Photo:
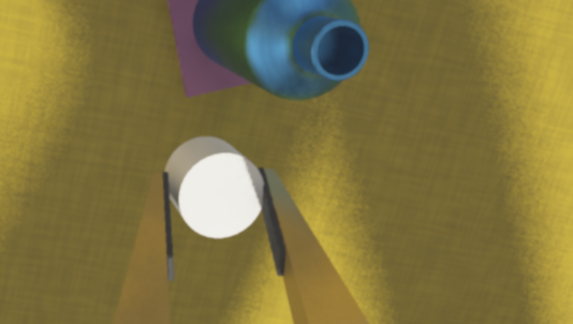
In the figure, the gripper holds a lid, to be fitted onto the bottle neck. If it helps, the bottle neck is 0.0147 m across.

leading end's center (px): (203, 175)
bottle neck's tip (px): (340, 50)
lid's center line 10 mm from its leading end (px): (214, 188)
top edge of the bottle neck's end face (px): (343, 20)
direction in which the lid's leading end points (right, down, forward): [-0.19, -0.27, 0.94]
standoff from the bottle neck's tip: 6.9 mm
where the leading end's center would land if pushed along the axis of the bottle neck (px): (197, 167)
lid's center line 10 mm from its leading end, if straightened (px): (213, 188)

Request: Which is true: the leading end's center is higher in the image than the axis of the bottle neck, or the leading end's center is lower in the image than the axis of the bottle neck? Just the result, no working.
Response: lower

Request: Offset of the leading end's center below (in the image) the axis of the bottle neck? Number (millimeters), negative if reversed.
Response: 27.9

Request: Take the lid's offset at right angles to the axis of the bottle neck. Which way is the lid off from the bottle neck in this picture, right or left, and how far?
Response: Left, 35.1 mm

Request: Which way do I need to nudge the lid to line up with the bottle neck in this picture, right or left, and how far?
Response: Right, 35.1 mm
